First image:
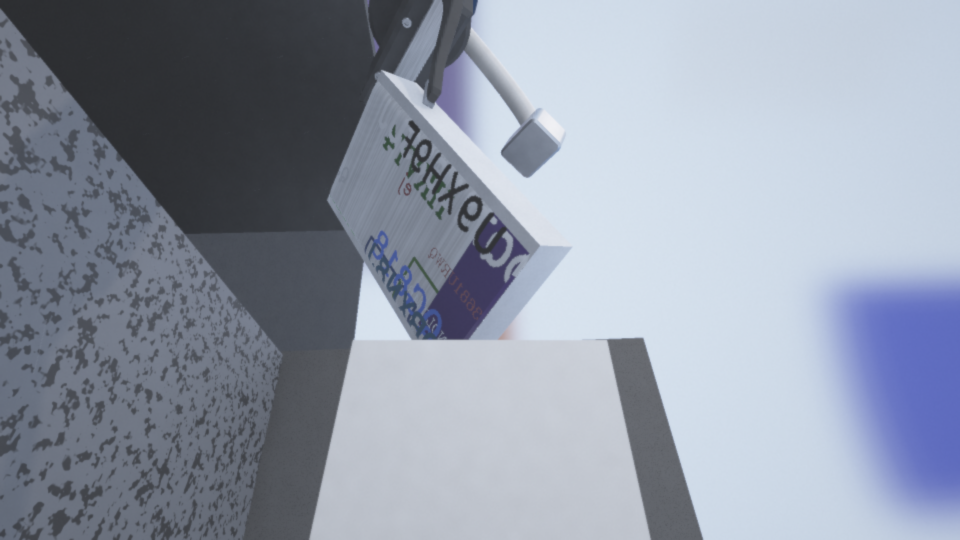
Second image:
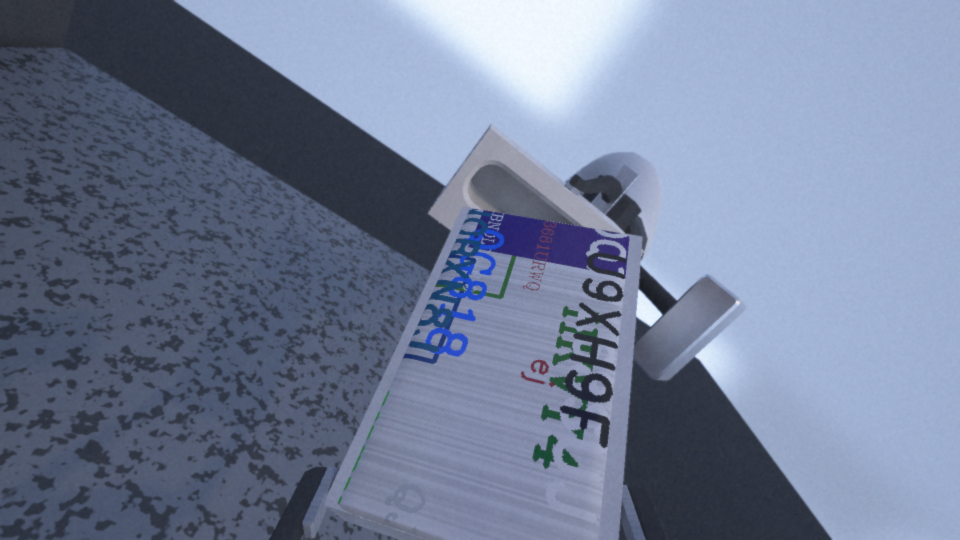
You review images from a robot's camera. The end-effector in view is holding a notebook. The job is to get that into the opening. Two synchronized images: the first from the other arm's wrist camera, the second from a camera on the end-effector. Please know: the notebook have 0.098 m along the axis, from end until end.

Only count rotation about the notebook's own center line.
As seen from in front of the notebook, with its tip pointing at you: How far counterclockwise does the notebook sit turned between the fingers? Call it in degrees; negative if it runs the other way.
-3.6
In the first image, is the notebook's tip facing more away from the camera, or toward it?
Toward
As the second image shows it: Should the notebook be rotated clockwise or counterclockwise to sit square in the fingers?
Clockwise
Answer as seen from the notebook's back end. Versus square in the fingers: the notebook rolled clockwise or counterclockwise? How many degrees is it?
3.6° counterclockwise
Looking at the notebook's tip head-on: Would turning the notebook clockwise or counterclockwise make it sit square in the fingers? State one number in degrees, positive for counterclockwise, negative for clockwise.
+3.6
